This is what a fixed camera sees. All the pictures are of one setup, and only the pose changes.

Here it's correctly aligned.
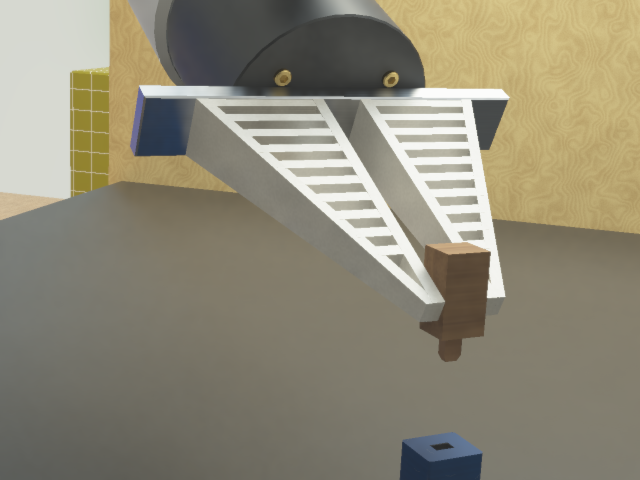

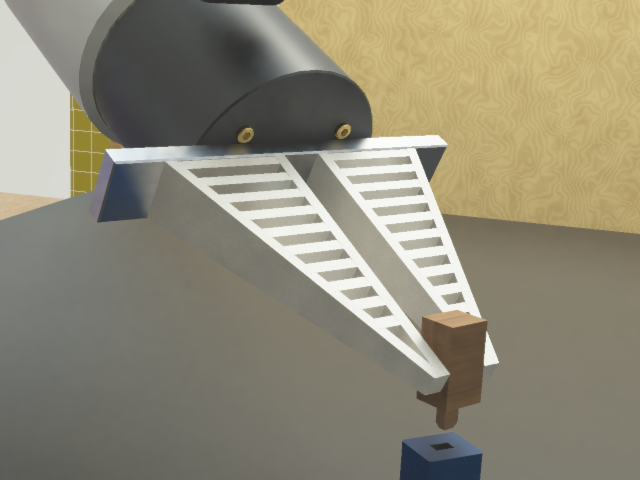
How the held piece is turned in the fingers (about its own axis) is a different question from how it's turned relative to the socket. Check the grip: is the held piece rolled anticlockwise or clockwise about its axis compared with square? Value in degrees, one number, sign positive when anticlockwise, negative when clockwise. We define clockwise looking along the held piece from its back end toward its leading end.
0
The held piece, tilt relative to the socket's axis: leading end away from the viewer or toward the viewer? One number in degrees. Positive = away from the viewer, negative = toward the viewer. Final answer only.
0
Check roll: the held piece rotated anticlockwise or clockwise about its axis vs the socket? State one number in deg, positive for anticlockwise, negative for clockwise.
13
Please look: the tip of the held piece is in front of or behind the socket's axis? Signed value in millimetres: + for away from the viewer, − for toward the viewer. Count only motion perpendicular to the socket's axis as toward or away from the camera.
-1.0
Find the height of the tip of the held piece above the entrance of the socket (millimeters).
5.4 mm

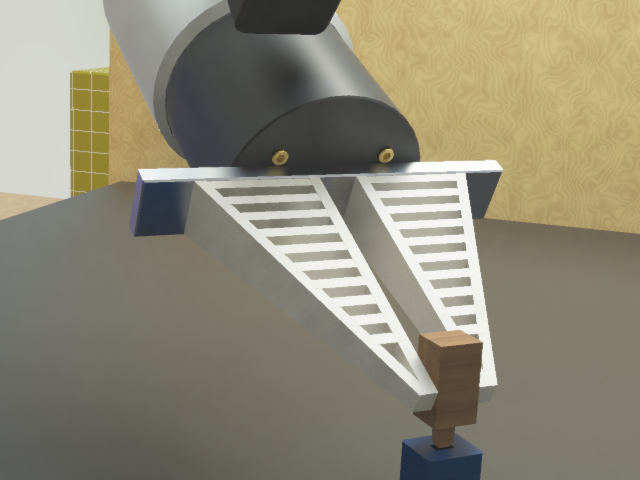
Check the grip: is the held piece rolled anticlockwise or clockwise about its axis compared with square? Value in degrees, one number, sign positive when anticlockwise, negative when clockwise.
0
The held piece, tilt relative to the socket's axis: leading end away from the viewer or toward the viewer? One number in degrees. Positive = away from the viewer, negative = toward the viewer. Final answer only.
0
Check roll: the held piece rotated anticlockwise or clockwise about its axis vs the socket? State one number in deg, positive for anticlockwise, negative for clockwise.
0
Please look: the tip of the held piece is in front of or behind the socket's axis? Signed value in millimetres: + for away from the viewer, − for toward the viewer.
0.0
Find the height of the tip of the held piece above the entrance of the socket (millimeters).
0.2 mm

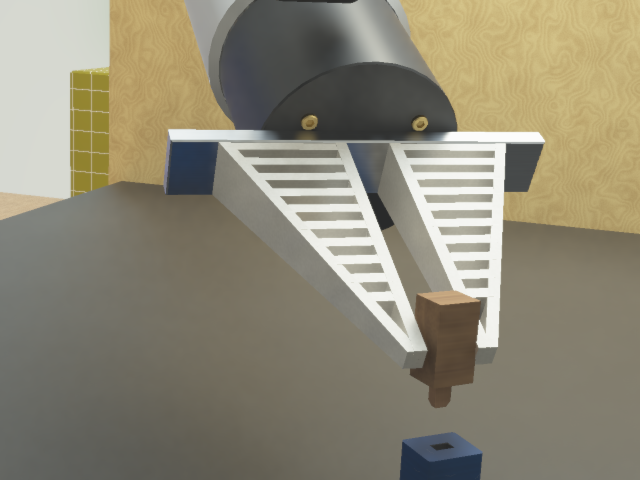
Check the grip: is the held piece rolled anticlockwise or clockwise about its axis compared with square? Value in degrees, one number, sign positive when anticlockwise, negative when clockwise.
13
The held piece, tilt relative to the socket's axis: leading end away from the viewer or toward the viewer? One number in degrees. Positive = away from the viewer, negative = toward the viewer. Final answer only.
-1
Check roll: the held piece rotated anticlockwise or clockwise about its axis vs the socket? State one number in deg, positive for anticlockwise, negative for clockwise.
3
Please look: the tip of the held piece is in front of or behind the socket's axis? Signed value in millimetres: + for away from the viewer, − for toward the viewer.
2.4
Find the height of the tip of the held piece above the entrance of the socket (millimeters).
9.4 mm

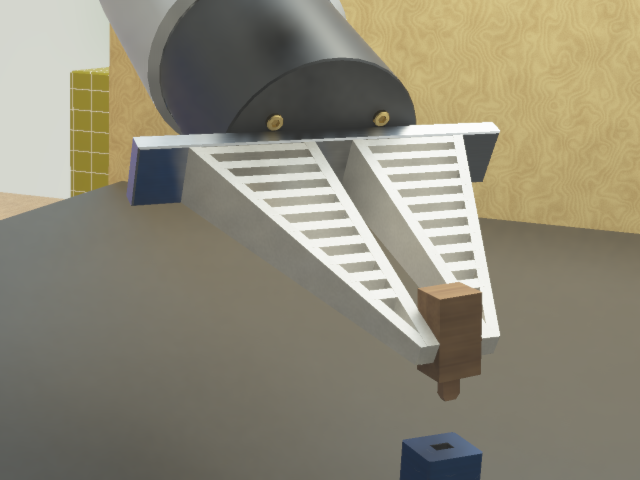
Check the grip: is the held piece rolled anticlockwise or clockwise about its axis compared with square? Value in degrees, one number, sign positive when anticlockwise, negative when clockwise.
0
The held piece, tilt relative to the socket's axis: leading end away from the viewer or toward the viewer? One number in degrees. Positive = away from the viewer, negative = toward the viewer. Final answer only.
2
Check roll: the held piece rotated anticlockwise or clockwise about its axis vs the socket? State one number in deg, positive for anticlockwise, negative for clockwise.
0
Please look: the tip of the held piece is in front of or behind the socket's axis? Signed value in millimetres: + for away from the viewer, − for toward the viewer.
1.6
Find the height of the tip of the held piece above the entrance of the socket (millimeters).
11.8 mm

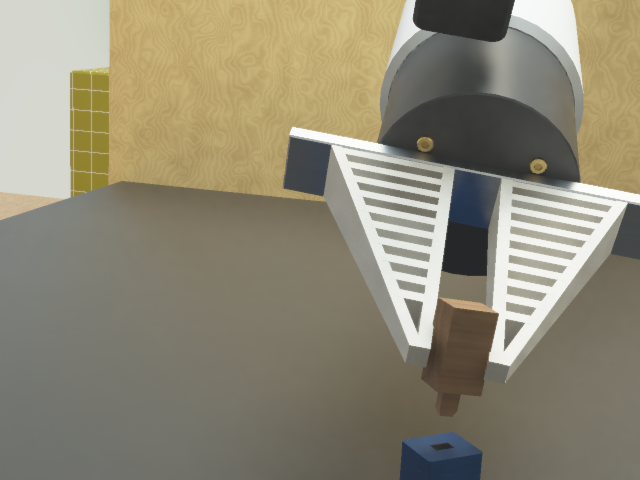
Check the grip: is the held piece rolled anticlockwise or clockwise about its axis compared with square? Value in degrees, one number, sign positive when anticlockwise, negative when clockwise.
22
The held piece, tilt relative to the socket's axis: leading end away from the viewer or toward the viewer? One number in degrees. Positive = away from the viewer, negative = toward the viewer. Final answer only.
-6
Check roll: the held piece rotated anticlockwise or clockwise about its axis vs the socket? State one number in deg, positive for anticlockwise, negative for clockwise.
-10
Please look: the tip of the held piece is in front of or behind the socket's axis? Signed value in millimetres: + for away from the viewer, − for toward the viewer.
-0.1
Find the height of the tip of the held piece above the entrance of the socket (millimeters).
8.2 mm

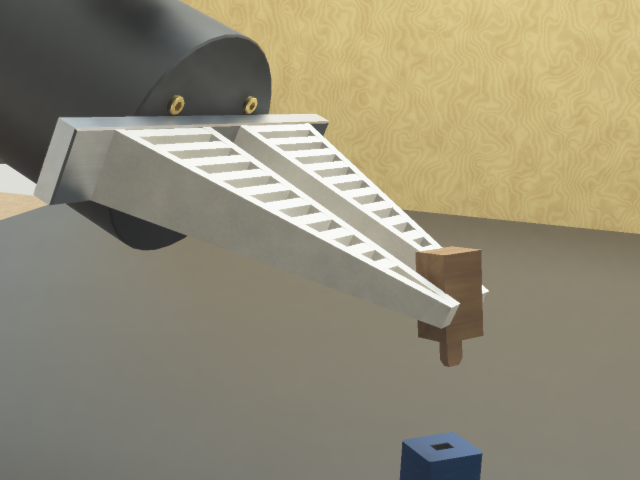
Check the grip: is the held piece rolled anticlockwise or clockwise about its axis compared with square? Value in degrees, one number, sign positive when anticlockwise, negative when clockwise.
-26
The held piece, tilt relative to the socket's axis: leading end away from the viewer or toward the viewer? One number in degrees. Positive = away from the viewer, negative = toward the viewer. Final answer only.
-5
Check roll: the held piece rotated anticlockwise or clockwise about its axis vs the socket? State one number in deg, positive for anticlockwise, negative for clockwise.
10
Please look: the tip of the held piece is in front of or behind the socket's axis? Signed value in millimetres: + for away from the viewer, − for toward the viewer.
-0.9
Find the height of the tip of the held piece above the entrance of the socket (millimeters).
21.3 mm

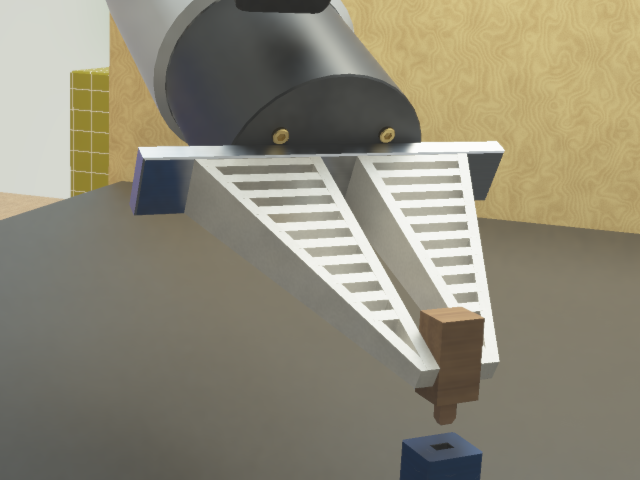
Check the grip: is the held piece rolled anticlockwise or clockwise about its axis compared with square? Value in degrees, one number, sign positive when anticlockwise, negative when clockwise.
0
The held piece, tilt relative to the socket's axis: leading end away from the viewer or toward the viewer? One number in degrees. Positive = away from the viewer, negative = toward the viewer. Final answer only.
0
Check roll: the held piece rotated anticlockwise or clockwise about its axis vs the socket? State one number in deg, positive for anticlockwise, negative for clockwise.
0
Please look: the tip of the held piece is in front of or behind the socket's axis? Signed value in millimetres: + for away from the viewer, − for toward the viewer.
0.0
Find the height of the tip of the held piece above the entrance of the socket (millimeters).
6.1 mm
